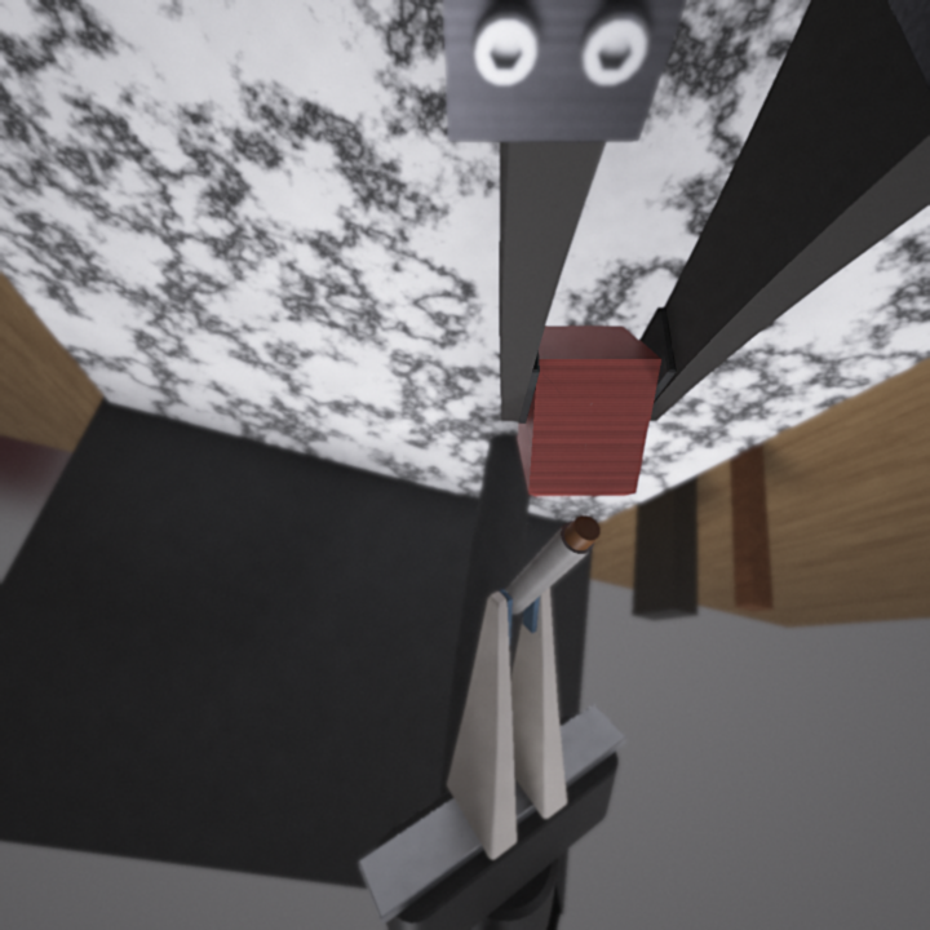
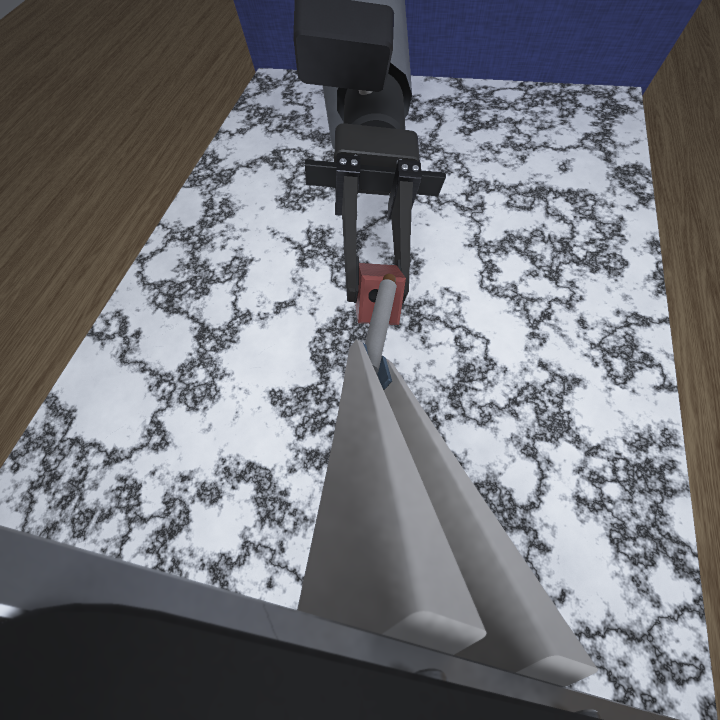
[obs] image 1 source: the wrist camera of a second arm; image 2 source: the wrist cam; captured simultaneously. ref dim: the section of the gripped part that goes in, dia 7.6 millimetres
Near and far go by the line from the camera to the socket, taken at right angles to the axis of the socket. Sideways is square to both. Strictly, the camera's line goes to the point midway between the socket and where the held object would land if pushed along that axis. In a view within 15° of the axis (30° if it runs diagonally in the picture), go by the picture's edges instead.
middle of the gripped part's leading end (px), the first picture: (587,527)
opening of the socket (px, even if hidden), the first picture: (557,477)
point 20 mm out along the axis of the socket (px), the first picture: (551,537)
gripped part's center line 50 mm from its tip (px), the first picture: (524,589)
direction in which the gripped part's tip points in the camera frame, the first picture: [0.23, -0.53, -0.82]
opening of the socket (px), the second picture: (375,295)
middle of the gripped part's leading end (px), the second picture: (389,278)
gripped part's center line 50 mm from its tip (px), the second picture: (373,347)
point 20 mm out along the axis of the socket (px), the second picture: (379,306)
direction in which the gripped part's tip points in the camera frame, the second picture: [0.21, -0.82, 0.54]
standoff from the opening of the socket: 7.2 mm
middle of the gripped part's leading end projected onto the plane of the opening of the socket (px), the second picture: (387,275)
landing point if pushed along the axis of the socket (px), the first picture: (590,503)

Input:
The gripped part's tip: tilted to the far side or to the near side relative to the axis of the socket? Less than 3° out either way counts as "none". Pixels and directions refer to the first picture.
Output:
near side

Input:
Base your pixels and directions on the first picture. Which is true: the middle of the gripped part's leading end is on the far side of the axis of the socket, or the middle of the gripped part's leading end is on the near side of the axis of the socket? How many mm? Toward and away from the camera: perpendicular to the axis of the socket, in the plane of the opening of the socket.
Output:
near side, 11.0 mm

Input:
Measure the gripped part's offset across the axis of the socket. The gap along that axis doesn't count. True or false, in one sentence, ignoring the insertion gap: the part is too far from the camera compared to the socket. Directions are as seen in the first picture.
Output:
False, it is not too far from the camera.

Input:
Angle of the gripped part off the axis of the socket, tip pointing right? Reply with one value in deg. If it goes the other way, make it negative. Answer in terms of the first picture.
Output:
20

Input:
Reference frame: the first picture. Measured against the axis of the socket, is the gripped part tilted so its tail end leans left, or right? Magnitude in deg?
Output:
left, 20°

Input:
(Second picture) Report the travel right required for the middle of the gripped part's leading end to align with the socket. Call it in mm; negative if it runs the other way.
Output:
-11.9

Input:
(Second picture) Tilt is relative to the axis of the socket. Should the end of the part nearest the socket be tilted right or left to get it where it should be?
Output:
left

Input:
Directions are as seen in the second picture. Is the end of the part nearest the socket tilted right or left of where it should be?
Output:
right
